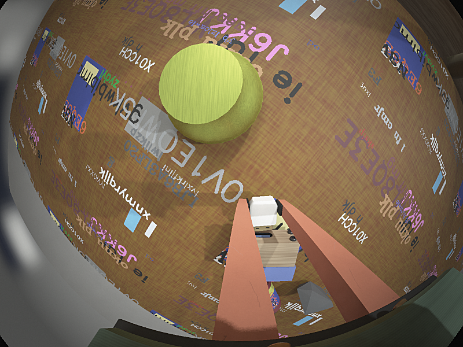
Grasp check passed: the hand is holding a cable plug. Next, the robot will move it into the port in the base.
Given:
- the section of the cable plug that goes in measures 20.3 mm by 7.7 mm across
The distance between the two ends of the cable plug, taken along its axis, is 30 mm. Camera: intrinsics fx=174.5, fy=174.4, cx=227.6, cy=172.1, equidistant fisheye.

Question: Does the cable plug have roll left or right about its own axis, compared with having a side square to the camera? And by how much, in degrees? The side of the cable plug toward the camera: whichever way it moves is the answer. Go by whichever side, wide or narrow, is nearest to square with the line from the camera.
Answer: Right, 10 degrees

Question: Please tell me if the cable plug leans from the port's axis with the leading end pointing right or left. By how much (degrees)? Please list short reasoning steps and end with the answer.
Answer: Leading end at (261, 228)
30 mm back along its center line: (262, 199)
If it were straight, that would be at (264, 197)
The difference has a component of 1.1 px left
At about 1.2 px/mm, that's 1.1 / 1.2 = 0.9 mm
Its rear end leans asin(0.9 / 30) = 2° that way, so its leading end points right
So: Right, 2 degrees

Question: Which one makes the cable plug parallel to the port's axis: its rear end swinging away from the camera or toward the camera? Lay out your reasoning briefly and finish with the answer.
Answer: If it were straight, the cable plug would be seen about 59° from end-on
It's seen about 53° from end-on
Its rear end leans 59 - 53 = 6° toward the camera, so its leading end points away from the camera
So: Away

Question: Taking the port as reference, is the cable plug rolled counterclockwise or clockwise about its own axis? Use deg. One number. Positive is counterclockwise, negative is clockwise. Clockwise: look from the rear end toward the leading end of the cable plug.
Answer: 6

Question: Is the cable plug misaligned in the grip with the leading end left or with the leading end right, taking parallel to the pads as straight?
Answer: Right

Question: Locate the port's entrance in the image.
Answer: (261, 234)

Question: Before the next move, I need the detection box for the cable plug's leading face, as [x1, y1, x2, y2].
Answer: [250, 225, 272, 231]

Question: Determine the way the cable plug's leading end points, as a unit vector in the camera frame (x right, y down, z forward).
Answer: [0.06, 0.94, 0.32]

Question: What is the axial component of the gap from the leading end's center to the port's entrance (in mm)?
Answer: 7.3 mm

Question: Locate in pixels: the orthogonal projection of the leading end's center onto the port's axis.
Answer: (261, 228)

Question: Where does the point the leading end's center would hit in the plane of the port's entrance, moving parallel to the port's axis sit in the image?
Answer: (261, 234)
